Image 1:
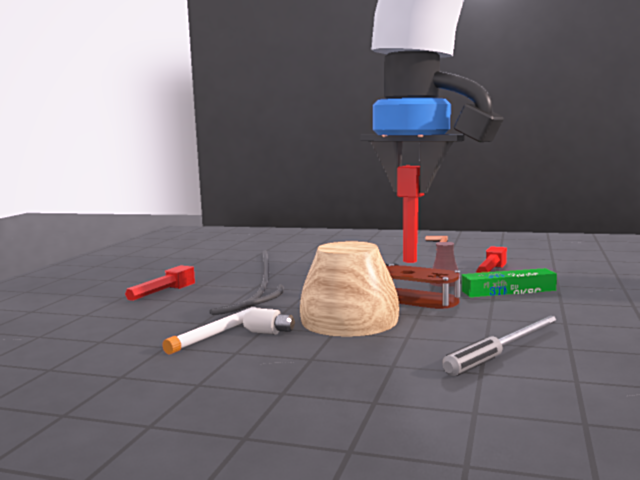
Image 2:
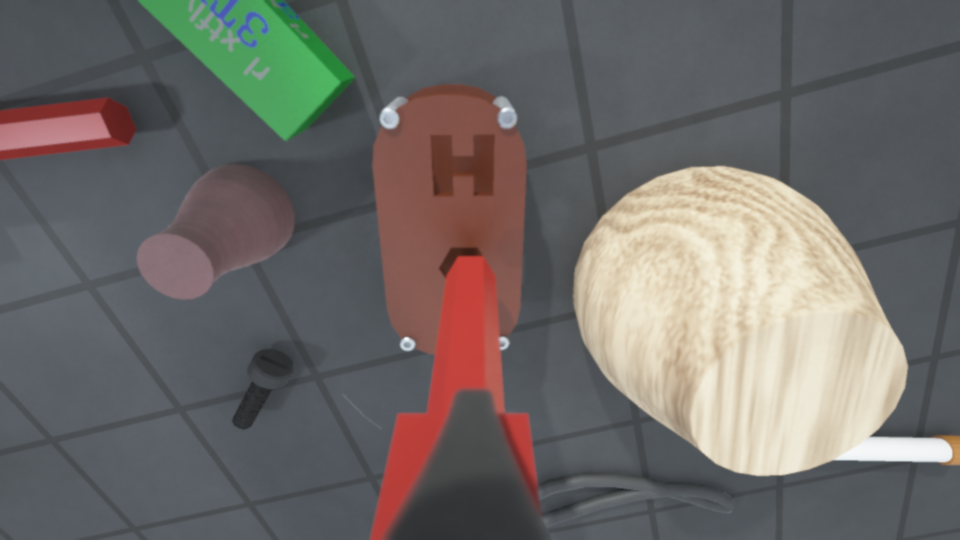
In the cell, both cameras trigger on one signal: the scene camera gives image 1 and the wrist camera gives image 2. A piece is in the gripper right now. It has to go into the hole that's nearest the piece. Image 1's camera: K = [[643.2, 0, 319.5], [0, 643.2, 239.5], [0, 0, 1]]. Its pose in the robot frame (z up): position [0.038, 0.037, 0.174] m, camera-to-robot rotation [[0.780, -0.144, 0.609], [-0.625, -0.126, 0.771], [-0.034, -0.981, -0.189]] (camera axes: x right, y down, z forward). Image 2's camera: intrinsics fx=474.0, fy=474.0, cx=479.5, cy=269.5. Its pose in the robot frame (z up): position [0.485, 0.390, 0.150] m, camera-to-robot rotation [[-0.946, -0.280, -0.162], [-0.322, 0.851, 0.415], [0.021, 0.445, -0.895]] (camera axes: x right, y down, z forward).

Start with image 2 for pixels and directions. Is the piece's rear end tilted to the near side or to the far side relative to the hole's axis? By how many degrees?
Near side, 1 deg

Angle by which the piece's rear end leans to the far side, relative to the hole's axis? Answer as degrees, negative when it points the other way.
-1

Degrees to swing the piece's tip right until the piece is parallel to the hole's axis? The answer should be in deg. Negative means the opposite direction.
-1

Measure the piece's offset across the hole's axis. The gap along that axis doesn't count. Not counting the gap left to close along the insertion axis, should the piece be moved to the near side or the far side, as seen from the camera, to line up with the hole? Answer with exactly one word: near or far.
far

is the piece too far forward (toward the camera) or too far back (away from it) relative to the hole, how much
too far forward, 3.2 mm
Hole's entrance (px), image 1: (407, 272)
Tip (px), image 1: (409, 261)
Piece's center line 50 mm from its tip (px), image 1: (410, 208)
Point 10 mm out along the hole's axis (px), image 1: (407, 261)
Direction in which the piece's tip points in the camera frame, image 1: [0.01, 0.98, 0.18]
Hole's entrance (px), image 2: (464, 268)
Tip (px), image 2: (471, 275)
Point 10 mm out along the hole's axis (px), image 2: (464, 284)
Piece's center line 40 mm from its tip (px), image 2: (467, 368)
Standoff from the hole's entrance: 11.0 mm
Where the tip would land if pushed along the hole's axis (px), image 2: (470, 258)
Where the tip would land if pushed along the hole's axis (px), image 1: (410, 273)

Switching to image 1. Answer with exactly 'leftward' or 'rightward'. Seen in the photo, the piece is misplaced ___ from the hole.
rightward

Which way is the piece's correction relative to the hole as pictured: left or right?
Left
